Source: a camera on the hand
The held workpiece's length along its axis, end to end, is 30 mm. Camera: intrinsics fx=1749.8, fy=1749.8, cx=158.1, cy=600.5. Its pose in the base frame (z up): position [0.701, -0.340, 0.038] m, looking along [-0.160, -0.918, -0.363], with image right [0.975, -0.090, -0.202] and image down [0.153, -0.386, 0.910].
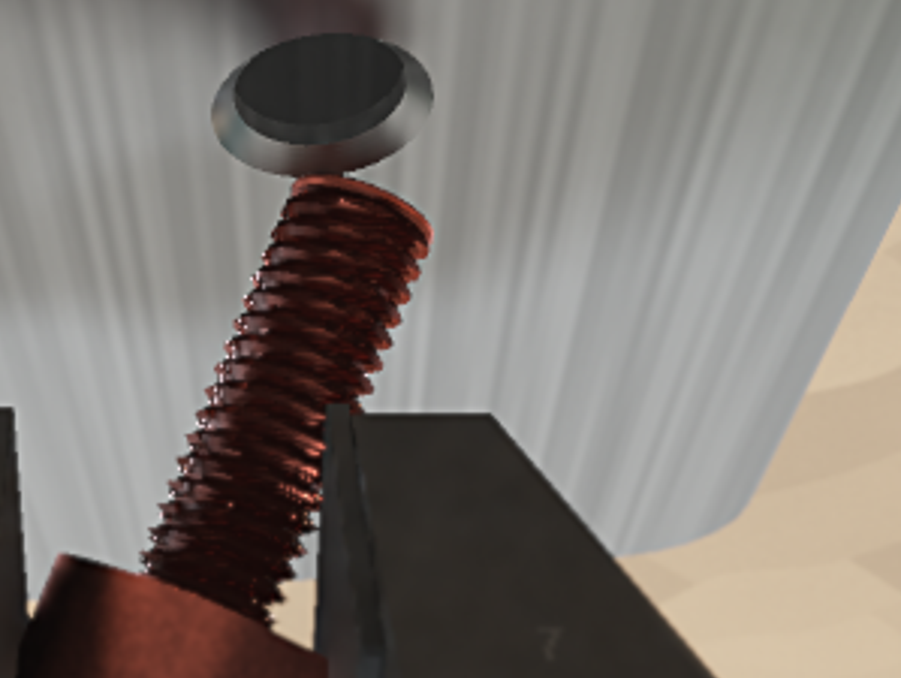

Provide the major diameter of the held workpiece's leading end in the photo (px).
151 px
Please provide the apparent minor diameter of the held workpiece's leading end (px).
51 px
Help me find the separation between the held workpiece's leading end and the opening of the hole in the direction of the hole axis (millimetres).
5.2 mm
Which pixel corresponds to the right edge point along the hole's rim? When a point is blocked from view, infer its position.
(409, 97)
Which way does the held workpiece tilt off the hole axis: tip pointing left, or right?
Right
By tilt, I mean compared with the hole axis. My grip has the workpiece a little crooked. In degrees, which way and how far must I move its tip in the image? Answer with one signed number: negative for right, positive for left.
27°
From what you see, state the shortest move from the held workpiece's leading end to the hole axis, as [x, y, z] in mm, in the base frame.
[-1.7, 1.5, 0.4]
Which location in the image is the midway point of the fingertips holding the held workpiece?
(170, 537)
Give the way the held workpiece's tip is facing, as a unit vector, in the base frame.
[0.22, 0.24, -0.95]
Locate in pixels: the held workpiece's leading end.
(364, 208)
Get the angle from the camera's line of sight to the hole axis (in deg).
52 degrees
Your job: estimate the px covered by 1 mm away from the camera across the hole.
12.5
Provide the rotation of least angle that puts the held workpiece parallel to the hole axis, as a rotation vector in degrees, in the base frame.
[-14, 27, 4]
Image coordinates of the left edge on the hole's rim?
(235, 121)
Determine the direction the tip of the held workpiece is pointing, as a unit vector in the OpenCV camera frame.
[0.38, -0.92, 0.09]
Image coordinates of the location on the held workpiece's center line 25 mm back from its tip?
(177, 662)
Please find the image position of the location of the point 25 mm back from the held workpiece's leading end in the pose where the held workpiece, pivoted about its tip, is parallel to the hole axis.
(413, 667)
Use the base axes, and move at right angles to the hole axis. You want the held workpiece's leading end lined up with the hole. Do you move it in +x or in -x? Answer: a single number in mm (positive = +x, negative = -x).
-1.7
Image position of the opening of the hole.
(321, 109)
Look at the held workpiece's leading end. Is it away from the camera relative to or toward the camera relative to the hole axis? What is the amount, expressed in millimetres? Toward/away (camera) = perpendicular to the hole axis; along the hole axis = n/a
Away, 1.7 mm
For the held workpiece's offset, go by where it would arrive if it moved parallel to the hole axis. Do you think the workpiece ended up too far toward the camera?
No
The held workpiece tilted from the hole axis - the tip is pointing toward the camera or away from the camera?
Toward
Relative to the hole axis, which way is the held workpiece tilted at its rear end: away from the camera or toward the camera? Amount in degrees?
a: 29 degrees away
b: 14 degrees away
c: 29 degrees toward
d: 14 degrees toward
b
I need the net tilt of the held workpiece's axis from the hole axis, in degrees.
30 degrees
